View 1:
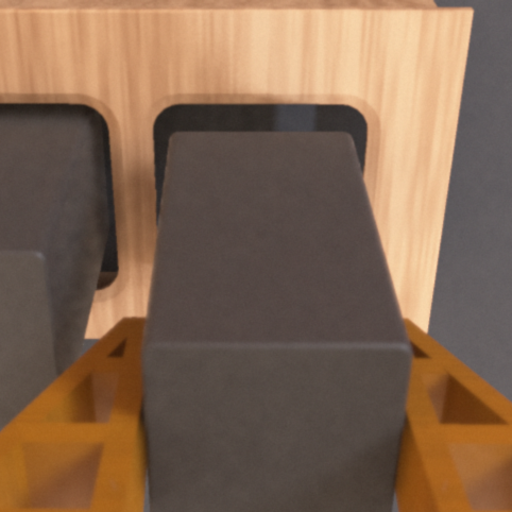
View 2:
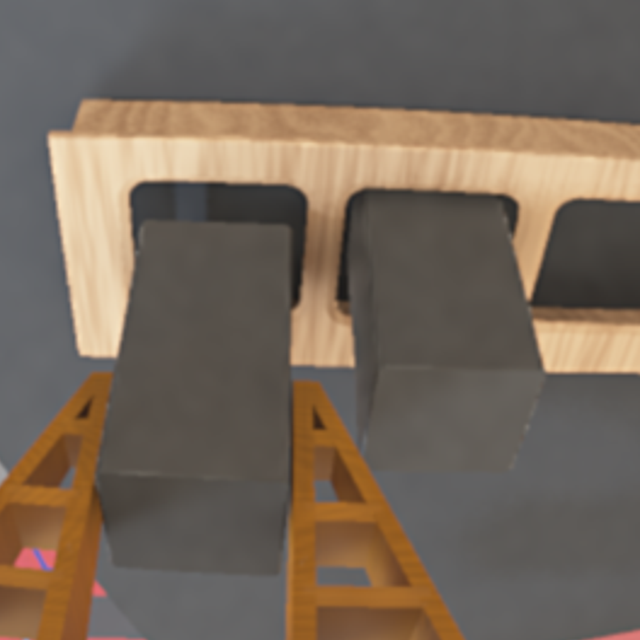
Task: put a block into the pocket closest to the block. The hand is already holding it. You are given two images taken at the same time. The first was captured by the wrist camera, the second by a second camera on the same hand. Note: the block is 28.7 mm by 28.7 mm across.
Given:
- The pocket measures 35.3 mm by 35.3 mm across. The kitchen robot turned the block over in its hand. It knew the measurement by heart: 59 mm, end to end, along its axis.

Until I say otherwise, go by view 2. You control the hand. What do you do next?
It's lined up and straight, so slide it straight in.
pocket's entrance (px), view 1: (258, 205)
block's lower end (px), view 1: (259, 213)
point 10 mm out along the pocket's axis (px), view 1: (260, 233)
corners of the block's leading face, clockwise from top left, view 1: (169, 130), (353, 130), (340, 288), (174, 288)
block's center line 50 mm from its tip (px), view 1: (270, 400)
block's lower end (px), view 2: (216, 277)
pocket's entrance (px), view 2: (218, 254)
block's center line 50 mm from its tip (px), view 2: (197, 483)
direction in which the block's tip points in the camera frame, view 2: [0.07, -0.66, 0.75]
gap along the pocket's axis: 5.6 mm
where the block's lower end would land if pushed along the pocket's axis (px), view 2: (218, 258)
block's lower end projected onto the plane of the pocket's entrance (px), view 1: (258, 198)
